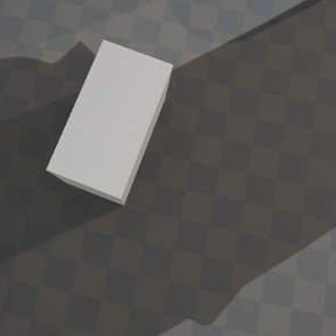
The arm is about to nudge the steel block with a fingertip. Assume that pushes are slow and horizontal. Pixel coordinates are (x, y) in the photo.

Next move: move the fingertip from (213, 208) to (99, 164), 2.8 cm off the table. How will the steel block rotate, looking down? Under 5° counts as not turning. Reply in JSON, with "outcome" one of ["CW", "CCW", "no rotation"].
{"outcome": "CW"}
